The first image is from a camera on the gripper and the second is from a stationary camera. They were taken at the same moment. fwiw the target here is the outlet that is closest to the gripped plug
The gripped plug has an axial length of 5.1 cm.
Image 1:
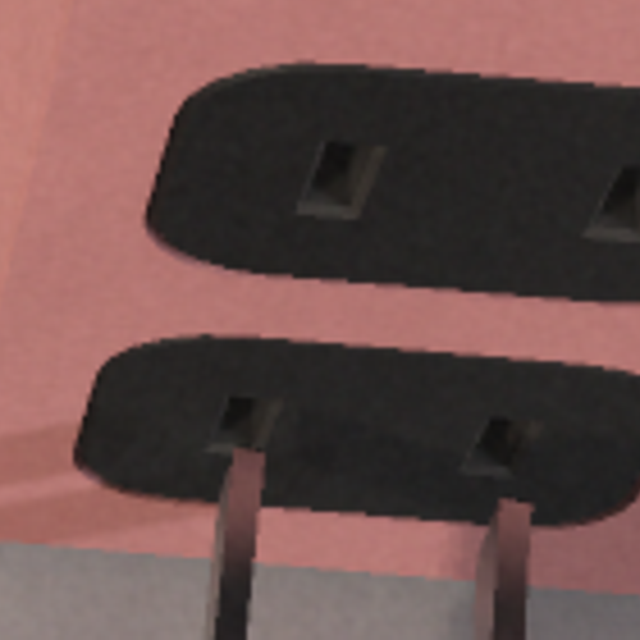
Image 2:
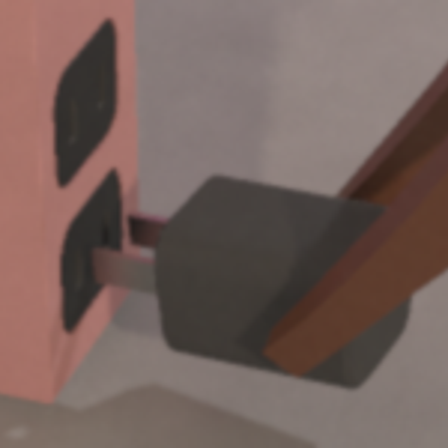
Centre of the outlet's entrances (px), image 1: (371, 437)
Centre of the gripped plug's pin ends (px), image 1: (372, 497)
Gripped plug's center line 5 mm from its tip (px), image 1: (364, 595)
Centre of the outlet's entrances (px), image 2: (92, 250)
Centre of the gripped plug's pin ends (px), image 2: (111, 245)
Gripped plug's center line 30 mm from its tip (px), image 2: (266, 277)
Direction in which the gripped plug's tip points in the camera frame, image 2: [-0.92, -0.20, 0.33]
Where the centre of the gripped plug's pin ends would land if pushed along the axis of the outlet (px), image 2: (91, 241)
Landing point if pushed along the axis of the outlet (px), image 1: (370, 421)

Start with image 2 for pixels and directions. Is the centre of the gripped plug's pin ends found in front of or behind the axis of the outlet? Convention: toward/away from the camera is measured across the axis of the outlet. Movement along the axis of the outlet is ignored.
In front

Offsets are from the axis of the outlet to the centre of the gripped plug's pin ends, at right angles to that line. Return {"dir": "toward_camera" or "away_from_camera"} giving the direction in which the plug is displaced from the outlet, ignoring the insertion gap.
{"dir": "toward_camera"}

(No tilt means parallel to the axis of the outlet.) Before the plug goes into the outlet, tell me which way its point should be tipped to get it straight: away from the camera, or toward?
Toward

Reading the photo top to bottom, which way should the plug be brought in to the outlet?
Toward the bottom

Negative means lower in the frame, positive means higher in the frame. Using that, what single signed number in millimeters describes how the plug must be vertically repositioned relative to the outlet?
-1 mm

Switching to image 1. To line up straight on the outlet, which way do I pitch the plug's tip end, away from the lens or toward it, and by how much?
Toward the lens, 6°

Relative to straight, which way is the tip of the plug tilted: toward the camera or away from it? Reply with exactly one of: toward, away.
away
